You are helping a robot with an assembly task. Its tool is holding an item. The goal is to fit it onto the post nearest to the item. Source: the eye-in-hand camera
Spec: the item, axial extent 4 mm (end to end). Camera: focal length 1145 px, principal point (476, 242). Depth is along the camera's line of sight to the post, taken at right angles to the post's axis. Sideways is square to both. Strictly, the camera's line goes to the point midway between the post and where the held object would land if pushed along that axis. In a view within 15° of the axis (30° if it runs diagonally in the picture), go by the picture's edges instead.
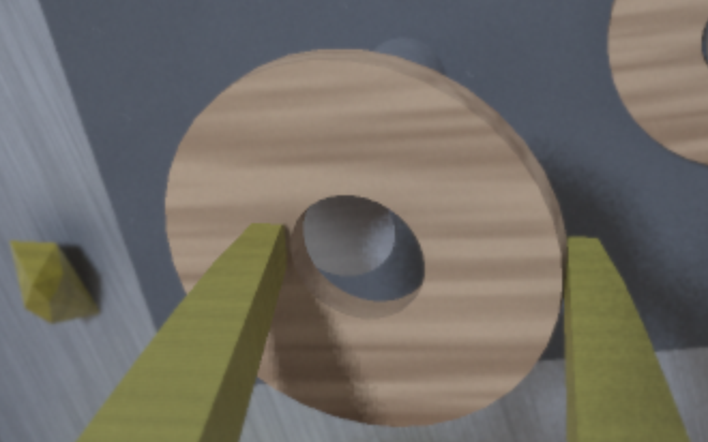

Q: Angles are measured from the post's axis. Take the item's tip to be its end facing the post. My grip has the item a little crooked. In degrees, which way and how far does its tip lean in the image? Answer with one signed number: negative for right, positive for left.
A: -8.1°
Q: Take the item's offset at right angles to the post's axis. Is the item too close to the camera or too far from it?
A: Too close
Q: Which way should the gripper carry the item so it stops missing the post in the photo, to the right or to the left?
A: It should carry it to the left.
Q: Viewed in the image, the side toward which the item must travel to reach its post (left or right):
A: Left
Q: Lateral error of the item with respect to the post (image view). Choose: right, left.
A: Right
